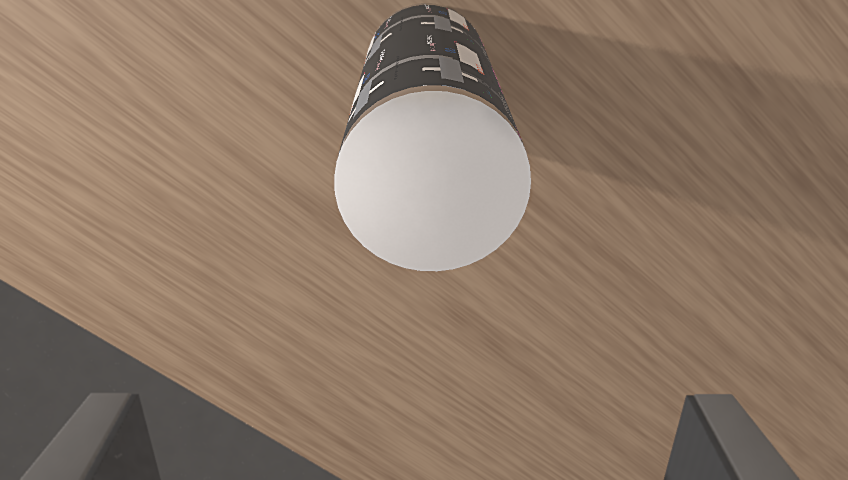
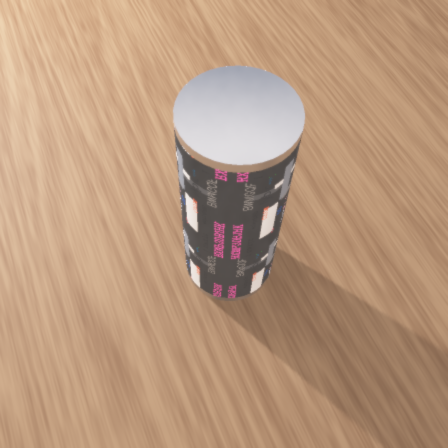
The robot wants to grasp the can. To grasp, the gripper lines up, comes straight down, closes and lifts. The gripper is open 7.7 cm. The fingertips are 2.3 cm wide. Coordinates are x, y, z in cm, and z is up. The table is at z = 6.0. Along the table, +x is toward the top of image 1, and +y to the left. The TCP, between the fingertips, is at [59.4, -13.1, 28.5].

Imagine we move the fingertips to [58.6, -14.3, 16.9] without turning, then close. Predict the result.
It's held firmly, and lifts cleanly.
